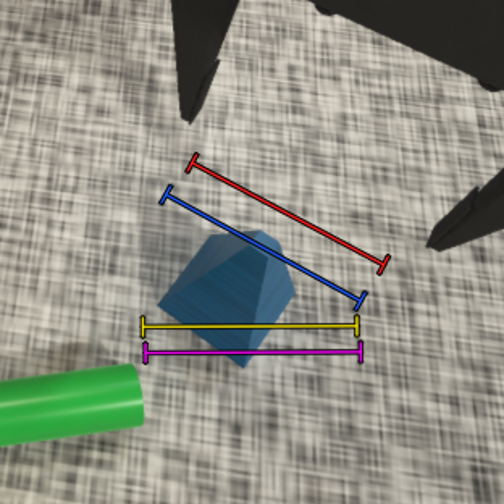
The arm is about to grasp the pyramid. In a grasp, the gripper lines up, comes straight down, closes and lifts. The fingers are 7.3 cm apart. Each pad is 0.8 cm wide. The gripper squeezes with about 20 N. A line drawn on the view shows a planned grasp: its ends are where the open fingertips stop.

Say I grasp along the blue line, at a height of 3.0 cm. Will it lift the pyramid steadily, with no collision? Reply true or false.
true
